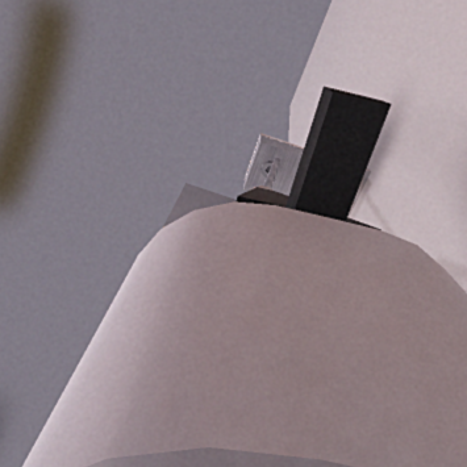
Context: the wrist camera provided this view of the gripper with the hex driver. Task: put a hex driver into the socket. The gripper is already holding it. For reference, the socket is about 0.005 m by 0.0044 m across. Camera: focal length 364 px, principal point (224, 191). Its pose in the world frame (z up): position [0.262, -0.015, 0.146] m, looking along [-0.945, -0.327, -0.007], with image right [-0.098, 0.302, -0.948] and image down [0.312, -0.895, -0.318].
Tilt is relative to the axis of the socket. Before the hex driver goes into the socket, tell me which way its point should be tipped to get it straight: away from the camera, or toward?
Toward
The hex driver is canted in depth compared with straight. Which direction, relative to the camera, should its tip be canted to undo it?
Toward the camera
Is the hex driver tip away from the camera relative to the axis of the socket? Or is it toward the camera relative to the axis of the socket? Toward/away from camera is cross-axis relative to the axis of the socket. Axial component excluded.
Toward
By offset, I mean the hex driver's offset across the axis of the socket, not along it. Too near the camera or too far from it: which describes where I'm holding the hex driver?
Too near the camera.
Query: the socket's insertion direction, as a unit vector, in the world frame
[-1.00, 0.03, 0.00]
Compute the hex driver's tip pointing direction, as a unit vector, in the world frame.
[-0.99, 0.04, -0.12]
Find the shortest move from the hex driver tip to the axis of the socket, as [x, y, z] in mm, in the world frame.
[-0.3, -9.0, 2.0]
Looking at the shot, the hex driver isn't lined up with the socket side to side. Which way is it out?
Right
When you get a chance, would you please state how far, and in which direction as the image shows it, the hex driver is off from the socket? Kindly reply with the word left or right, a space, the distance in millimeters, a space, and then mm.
right 5.4 mm
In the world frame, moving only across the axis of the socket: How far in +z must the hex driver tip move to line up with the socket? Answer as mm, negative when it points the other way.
+2.0
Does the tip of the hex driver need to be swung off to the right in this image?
No.
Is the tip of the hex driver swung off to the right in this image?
Yes.
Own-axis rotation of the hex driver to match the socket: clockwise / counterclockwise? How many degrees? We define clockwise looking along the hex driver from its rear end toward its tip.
Hard to tell from this view: somewhere between 25.0° clockwise and 26.0° counterclockwise. A closer look or another angle would help.
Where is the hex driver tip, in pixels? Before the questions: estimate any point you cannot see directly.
(277, 160)
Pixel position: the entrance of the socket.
(269, 170)
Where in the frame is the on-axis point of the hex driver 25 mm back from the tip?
(273, 170)
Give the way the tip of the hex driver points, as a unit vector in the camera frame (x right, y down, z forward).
[0.22, -0.31, 0.93]
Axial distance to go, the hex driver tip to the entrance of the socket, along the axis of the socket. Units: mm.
Unclear from this far: probably 0 to 17 mm. A closer look would help.
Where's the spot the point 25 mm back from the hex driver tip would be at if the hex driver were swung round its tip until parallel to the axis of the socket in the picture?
(278, 171)
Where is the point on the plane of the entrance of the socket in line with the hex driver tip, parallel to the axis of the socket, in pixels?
(277, 158)
